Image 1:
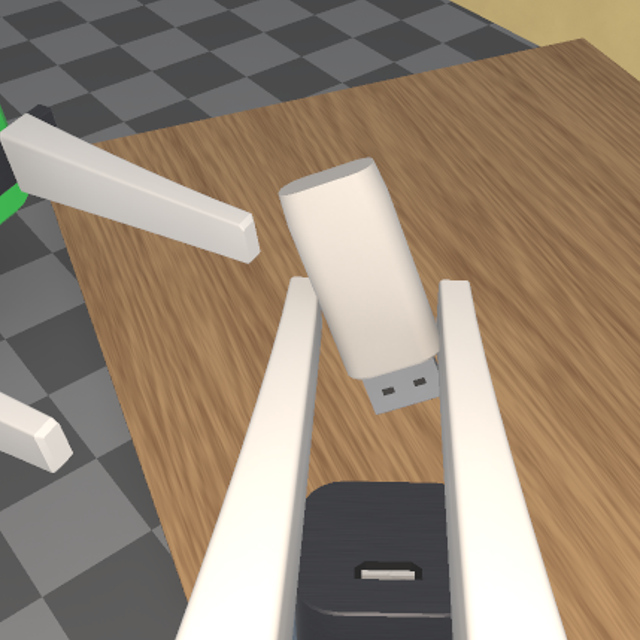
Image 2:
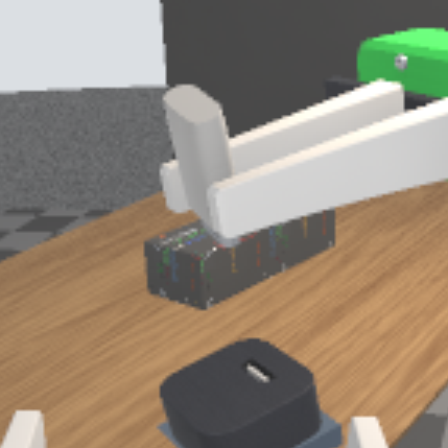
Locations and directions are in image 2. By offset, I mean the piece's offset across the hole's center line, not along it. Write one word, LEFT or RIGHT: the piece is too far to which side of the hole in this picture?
LEFT

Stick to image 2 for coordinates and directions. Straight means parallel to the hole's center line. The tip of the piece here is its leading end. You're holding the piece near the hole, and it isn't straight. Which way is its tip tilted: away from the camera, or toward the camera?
away

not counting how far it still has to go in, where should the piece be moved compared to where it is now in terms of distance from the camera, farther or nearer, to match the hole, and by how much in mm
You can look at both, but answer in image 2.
nearer, 3 mm
